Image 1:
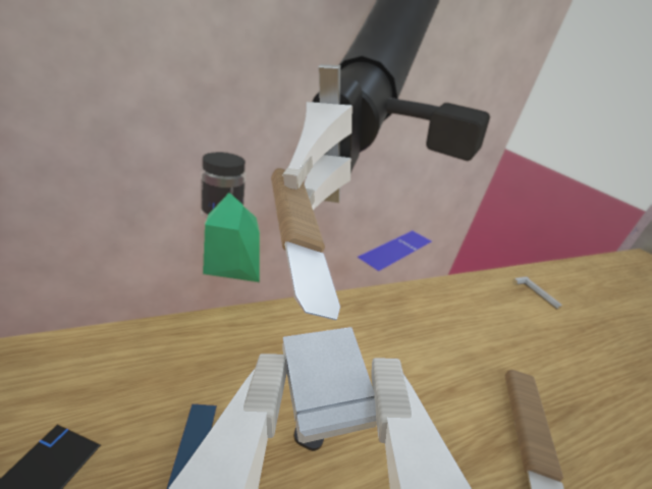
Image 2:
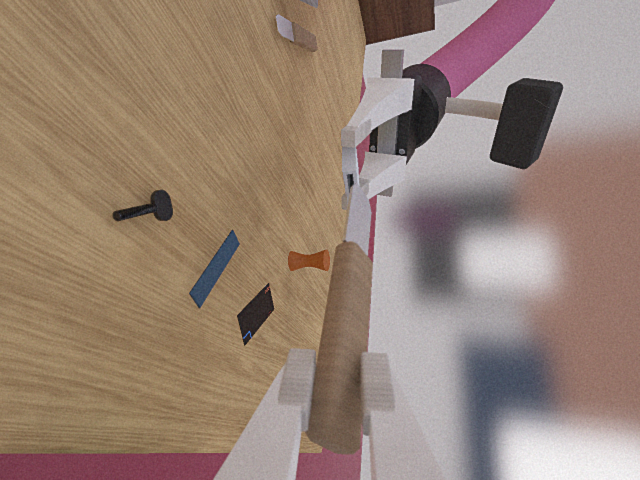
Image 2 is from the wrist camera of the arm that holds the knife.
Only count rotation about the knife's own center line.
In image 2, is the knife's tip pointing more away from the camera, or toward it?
away

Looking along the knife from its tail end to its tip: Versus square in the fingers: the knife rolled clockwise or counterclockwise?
counterclockwise

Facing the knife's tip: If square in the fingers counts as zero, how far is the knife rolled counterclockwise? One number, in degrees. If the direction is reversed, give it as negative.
-32

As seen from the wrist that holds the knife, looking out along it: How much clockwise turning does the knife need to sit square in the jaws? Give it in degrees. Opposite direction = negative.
32

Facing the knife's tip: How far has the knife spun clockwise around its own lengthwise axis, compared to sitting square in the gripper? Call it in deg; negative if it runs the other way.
32
